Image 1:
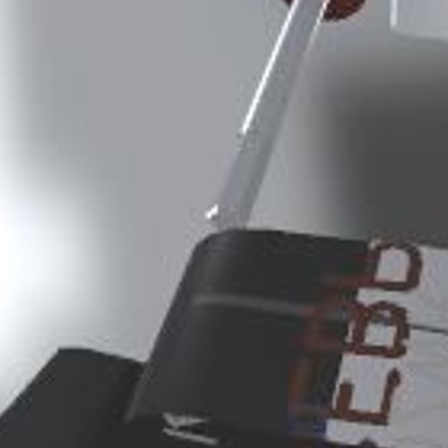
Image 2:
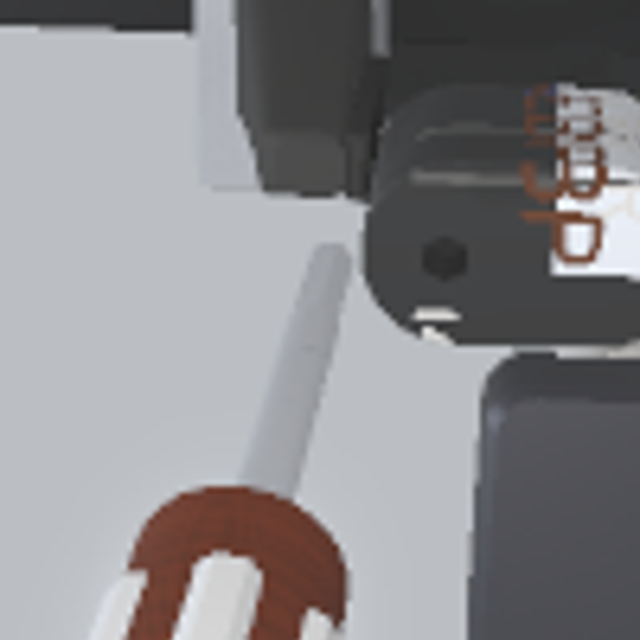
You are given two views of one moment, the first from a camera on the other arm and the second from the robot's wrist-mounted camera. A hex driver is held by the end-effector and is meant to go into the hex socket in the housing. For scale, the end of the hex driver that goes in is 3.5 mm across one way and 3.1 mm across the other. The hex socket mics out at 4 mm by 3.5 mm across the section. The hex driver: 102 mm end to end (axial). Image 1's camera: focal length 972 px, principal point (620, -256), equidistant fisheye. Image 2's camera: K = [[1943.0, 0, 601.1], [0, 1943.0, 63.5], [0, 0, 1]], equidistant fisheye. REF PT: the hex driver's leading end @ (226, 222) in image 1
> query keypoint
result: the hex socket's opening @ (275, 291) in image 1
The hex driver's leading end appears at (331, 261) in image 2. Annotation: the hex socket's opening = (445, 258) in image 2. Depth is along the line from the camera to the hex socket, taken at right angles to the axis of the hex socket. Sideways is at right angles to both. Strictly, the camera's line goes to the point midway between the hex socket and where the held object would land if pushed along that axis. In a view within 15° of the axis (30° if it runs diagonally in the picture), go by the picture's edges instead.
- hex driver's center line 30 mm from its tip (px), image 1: (302, 22)
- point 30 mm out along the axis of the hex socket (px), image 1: (357, 49)
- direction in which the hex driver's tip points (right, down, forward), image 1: [0.05, 0.33, -0.94]
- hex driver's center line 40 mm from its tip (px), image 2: (236, 592)
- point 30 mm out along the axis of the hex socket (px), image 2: (426, 475)
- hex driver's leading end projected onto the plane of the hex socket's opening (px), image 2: (343, 203)
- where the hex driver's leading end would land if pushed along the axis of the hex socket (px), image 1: (191, 309)

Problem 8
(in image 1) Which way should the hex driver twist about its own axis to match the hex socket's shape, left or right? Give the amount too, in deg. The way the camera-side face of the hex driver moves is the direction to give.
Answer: Unclear from this view: somewhere between 4° right and 33° right. A closer look or another angle would help.

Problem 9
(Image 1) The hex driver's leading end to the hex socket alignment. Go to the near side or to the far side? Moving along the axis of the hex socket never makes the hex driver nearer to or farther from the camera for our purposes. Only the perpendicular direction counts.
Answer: near side

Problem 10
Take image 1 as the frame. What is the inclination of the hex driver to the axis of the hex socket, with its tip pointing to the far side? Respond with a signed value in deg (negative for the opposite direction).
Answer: -2

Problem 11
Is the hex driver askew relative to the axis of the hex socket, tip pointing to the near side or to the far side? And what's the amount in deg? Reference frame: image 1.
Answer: near side, 2°

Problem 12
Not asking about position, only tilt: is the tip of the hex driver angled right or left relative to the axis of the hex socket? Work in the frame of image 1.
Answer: right

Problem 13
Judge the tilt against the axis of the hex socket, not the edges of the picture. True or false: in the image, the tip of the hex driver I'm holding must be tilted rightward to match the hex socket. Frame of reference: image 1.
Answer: False

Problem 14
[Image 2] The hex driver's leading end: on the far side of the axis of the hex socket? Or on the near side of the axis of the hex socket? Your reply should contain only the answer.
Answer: near side

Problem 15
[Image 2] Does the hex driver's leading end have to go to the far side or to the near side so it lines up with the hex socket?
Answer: far side
